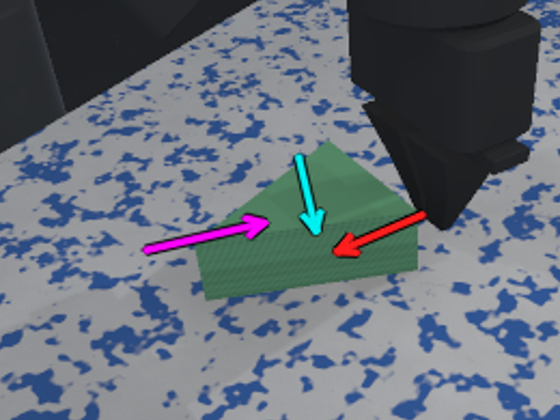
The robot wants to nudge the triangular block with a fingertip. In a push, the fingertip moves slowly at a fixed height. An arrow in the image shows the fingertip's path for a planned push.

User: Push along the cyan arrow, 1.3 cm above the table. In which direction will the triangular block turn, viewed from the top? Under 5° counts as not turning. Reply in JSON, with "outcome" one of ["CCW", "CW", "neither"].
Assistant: {"outcome": "CW"}
